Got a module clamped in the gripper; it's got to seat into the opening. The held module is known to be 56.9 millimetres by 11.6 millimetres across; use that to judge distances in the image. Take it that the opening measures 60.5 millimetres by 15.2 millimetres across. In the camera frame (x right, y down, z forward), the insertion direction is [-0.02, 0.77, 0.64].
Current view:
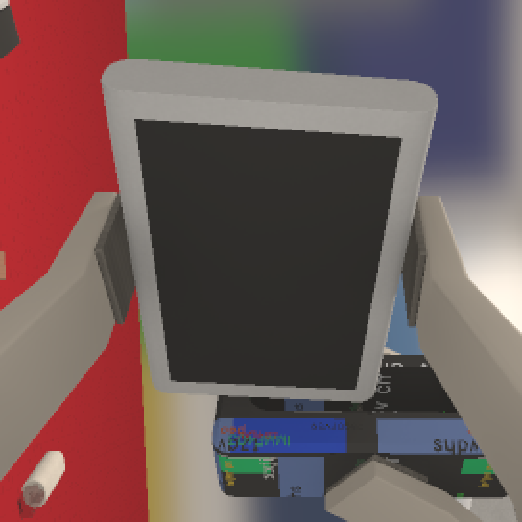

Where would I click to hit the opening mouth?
(361, 388)
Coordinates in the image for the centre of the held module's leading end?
(265, 378)
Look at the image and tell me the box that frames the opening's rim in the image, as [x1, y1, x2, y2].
[249, 365, 475, 412]
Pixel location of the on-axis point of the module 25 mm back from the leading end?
(267, 312)
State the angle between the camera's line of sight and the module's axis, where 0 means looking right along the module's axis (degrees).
37
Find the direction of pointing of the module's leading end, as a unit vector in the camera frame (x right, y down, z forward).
[-0.08, 0.74, 0.67]
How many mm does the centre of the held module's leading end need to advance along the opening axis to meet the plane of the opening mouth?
7.0 mm
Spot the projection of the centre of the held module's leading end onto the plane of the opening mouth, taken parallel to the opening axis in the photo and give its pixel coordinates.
(266, 395)
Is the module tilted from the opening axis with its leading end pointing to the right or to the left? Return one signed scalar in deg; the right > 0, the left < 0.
-4
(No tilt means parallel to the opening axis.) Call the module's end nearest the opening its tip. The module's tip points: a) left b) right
a
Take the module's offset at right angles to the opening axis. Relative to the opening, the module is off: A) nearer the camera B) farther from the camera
A
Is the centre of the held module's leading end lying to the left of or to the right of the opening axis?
Left
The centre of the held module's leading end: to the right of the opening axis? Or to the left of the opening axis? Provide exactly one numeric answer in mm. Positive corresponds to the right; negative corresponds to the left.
-25.3
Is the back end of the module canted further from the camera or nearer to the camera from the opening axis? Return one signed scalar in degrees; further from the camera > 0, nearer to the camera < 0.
-3
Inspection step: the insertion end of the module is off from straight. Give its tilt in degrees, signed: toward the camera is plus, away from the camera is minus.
-3°
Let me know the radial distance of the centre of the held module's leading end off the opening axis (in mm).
25.4
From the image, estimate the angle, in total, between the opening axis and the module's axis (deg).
5
